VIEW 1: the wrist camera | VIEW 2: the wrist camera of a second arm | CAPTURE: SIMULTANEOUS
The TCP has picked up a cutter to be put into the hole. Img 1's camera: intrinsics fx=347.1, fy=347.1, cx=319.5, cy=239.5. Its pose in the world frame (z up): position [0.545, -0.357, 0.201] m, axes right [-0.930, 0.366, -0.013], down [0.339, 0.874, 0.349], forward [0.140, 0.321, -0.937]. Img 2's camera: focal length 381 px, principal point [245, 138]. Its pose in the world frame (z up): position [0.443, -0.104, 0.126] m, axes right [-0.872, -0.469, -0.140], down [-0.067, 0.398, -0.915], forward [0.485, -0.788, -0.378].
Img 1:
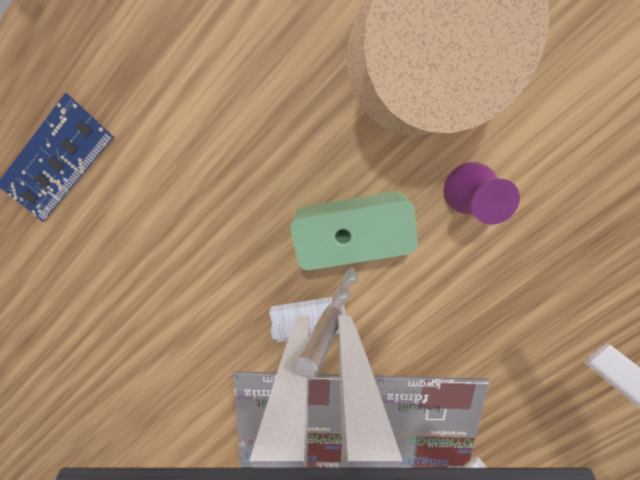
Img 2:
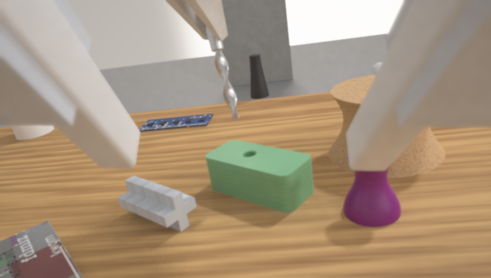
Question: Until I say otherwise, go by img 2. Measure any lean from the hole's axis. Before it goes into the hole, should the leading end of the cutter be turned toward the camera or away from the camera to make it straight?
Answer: away
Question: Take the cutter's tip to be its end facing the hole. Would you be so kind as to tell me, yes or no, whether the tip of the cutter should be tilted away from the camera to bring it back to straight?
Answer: Yes
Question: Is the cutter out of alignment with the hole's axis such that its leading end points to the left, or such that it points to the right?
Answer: Right
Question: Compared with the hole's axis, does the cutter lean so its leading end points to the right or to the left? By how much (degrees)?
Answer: Right, 6 degrees
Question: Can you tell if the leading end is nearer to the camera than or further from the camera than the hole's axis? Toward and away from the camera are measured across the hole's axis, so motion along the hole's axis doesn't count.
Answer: Nearer
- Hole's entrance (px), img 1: [342, 237]
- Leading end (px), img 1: [353, 274]
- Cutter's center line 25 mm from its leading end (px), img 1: [342, 296]
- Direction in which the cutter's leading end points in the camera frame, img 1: [0.27, -0.27, 0.92]
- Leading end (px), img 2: [235, 118]
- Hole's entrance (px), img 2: [249, 153]
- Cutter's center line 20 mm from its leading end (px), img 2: [226, 85]
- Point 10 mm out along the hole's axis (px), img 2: [246, 139]
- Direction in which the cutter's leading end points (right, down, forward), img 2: [0.25, 0.96, 0.13]
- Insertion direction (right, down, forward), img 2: [0.14, 0.91, 0.38]
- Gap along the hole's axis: 27.8 mm
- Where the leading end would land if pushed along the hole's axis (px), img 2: [242, 160]
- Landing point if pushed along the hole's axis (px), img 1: [349, 252]
